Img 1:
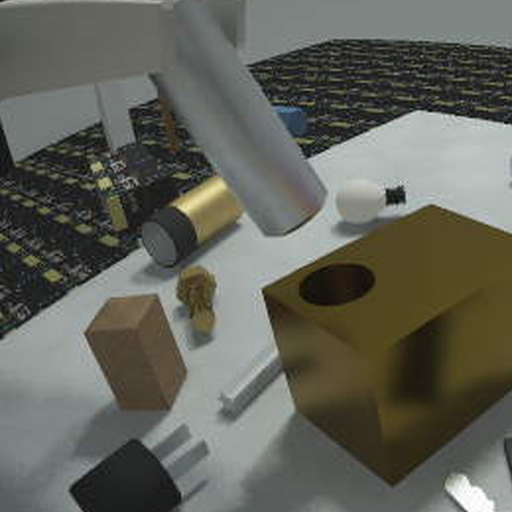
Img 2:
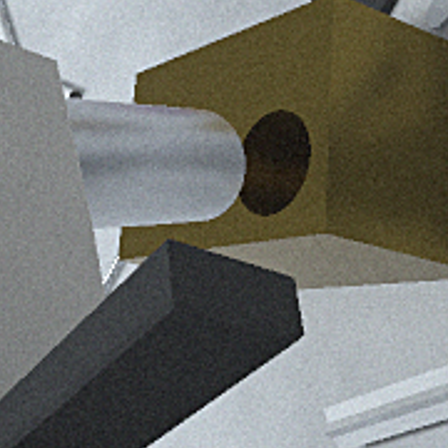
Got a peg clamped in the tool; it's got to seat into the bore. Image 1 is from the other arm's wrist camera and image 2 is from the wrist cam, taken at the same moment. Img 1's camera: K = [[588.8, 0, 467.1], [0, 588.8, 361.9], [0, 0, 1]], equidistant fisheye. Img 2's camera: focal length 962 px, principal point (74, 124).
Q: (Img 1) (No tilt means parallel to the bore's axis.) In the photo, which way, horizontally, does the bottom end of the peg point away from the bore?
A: Right

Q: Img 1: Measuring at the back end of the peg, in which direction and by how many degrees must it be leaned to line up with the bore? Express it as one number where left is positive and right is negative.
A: -23°

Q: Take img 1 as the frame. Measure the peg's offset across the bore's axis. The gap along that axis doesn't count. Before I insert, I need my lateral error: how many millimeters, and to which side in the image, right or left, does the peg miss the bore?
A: 8.2 mm, left

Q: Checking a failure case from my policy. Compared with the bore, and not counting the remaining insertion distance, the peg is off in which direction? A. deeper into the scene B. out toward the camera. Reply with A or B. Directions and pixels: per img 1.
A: A

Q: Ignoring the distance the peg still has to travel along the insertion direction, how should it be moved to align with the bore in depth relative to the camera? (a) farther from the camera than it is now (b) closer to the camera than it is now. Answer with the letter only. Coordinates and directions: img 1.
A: b
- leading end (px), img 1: (298, 216)
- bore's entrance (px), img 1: (336, 283)
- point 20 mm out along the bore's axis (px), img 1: (327, 228)
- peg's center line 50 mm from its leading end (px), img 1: (205, 83)
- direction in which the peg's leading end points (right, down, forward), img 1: [0.42, 0.66, 0.63]
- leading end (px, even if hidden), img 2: (201, 165)
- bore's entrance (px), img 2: (271, 162)
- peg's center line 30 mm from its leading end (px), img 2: (115, 164)
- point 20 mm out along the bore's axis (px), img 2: (204, 142)
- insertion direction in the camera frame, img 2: [0.85, 0.24, 0.47]
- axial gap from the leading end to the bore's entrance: 24.5 mm
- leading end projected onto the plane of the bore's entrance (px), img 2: (285, 188)
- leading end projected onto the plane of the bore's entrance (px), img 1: (311, 283)

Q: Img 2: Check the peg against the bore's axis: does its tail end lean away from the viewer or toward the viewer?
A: toward

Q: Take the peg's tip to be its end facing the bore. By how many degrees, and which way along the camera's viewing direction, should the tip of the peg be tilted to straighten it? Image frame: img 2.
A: 22° toward the camera
